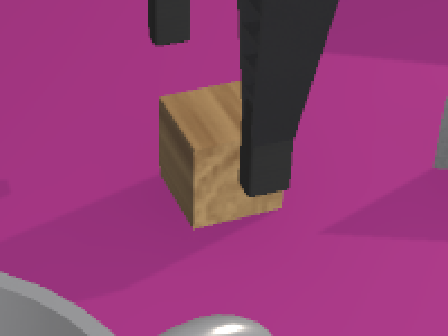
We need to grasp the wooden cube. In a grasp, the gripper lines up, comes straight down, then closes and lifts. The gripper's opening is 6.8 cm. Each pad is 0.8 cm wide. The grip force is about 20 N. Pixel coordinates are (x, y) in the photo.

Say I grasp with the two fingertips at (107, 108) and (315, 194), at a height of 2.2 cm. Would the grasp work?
No.
